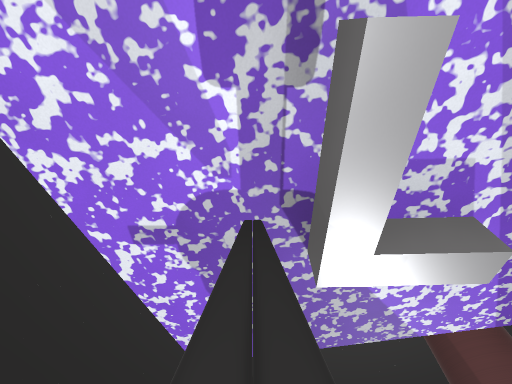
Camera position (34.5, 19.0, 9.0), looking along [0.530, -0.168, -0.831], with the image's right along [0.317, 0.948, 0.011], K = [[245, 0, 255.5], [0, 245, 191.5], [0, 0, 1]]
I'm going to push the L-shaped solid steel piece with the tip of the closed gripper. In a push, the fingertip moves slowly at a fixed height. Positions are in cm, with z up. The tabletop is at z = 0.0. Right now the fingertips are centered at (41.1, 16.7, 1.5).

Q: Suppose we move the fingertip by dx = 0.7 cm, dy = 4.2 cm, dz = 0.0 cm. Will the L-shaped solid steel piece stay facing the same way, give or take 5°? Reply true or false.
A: true

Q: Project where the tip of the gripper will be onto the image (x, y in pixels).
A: (359, 215)

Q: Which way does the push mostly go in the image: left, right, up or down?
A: right

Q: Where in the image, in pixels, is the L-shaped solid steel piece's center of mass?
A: (380, 209)

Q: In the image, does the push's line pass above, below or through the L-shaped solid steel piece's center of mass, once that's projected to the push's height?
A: Through it
